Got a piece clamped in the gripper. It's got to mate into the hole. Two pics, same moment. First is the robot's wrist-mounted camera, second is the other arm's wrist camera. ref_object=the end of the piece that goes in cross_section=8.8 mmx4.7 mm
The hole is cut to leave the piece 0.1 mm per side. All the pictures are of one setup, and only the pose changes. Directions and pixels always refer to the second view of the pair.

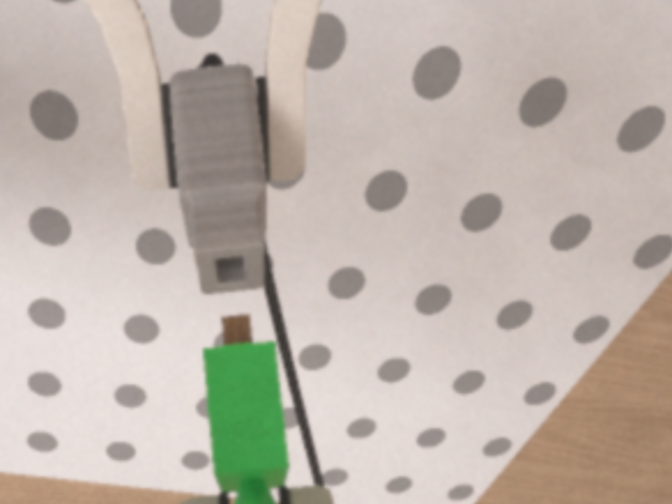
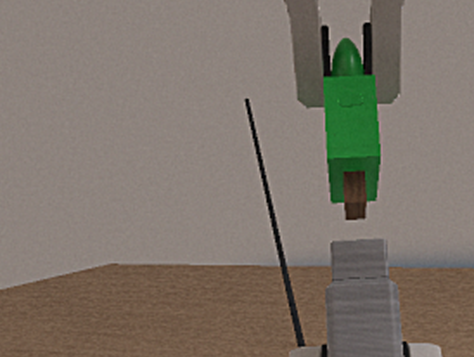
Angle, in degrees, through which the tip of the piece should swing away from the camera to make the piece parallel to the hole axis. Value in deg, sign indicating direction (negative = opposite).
0
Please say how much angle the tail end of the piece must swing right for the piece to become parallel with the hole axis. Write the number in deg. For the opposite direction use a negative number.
0
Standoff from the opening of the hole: 0.0097 m

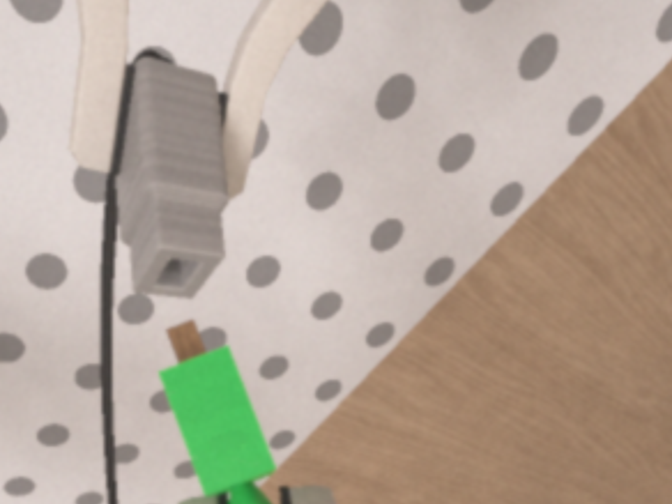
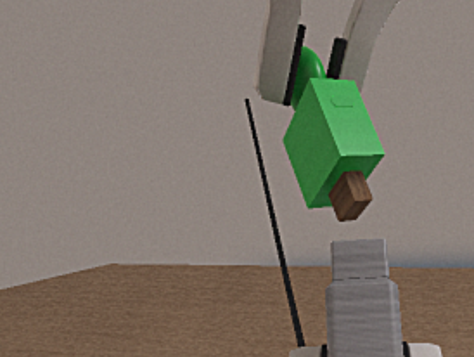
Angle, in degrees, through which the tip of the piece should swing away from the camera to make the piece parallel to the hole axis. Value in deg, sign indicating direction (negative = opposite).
-1
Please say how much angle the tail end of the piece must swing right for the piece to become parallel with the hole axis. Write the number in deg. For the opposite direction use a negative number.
17
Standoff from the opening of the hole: 0.0098 m
